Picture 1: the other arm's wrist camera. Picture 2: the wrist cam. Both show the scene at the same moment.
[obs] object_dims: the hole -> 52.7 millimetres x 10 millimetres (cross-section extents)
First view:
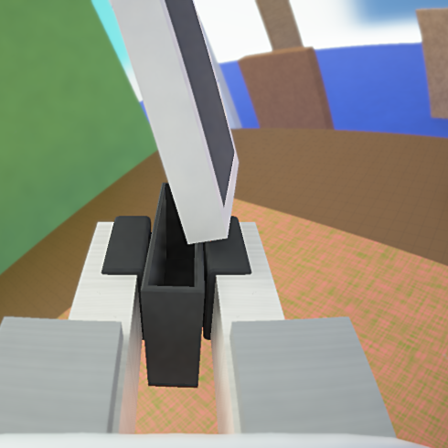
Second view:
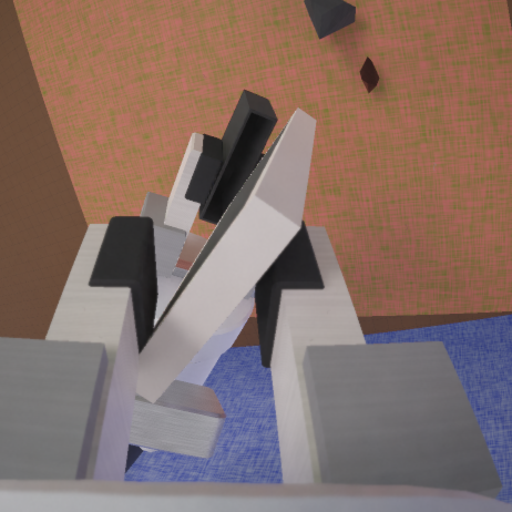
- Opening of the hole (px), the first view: (177, 222)
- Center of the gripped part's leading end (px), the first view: (218, 194)
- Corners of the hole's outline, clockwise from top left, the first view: (165, 183), (196, 183), (197, 287), (147, 285)
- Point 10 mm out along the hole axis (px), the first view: (178, 186)
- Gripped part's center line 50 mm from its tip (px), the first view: (167, 14)
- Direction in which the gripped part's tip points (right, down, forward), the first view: [0.28, 0.85, 0.45]
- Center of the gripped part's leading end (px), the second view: (271, 164)
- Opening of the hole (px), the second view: (236, 171)
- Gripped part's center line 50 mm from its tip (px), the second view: (252, 203)
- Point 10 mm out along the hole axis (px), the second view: (237, 182)
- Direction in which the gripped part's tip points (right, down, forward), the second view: [0.26, -0.43, 0.87]
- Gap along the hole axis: 3.8 mm
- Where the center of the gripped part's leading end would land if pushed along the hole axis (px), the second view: (270, 160)
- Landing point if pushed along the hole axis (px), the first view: (218, 206)

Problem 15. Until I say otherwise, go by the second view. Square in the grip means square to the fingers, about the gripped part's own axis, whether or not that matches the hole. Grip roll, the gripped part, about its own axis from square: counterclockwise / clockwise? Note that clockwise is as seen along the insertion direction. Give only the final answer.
Clockwise

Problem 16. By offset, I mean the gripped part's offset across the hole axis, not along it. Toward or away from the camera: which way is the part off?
Toward the camera

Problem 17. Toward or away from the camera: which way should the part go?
Away from the camera

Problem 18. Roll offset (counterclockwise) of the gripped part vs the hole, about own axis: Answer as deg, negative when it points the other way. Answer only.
-9

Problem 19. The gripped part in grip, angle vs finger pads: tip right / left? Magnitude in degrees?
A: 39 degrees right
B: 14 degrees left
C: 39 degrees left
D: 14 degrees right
D

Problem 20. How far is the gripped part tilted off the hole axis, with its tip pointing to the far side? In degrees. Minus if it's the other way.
+12

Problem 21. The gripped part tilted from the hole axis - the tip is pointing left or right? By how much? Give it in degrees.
Right, 12 degrees
